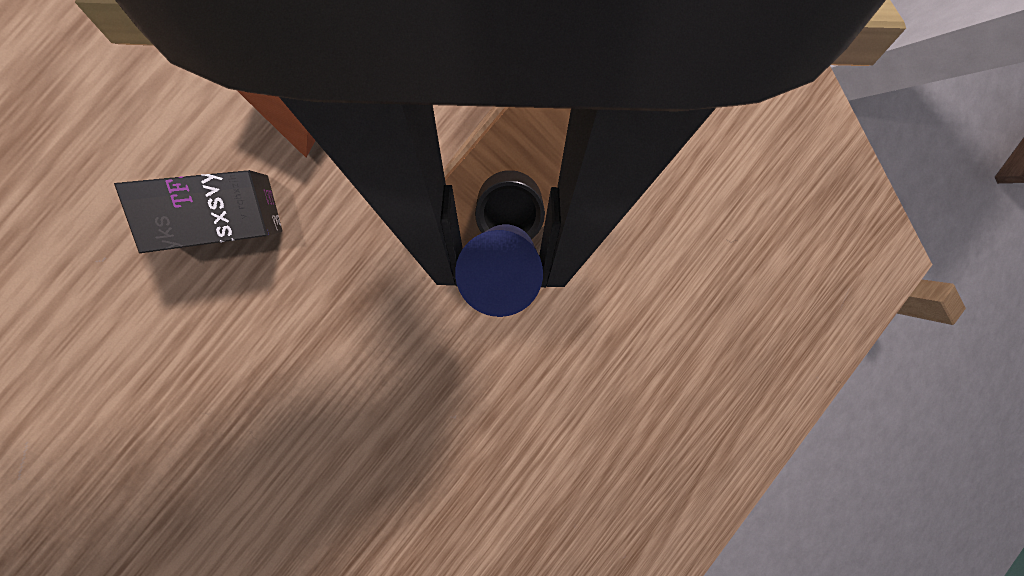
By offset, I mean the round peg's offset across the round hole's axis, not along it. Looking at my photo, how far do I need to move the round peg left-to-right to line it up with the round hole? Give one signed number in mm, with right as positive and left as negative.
+2 mm
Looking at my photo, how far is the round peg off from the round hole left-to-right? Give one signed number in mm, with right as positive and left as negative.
-2 mm
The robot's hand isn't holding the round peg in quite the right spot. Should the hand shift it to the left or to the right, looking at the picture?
It should shift it to the right.
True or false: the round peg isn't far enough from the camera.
False
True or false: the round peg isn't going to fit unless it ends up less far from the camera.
True
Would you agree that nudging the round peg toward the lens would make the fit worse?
No
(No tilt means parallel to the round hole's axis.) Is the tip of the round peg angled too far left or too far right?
Too far right
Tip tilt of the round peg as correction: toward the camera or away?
As correction, the tip should be tilted 21.4° toward the camera.
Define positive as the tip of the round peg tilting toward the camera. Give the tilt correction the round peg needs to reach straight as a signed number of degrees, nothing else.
21.4
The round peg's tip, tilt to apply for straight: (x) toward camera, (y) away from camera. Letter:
x
